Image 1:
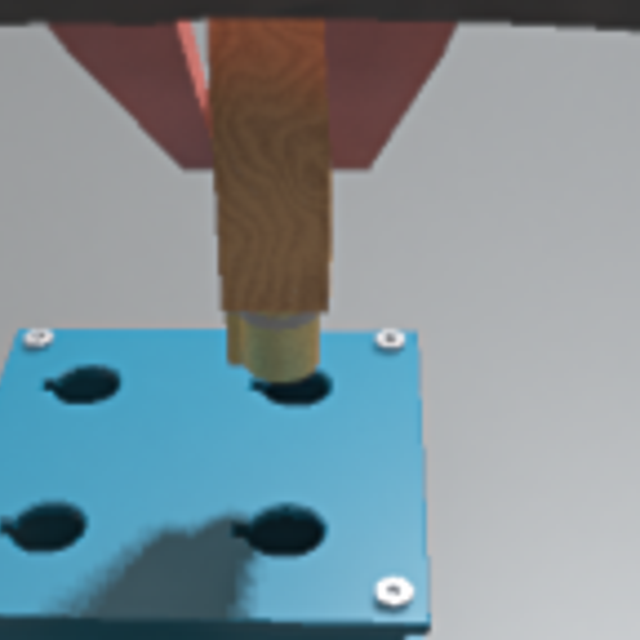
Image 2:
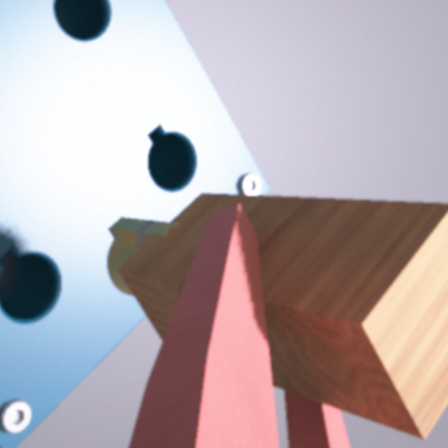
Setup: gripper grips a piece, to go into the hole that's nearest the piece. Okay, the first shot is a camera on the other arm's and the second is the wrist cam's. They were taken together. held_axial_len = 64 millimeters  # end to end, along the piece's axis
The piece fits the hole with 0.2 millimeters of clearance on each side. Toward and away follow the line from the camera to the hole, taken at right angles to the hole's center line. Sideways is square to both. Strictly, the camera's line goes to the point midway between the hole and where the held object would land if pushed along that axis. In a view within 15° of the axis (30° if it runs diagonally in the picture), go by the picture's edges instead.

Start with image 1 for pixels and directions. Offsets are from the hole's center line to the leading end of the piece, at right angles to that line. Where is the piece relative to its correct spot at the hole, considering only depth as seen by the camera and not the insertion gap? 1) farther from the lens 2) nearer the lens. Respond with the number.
1
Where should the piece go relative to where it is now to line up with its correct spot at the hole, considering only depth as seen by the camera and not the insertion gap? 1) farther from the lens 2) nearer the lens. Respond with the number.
2
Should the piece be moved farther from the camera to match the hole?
No
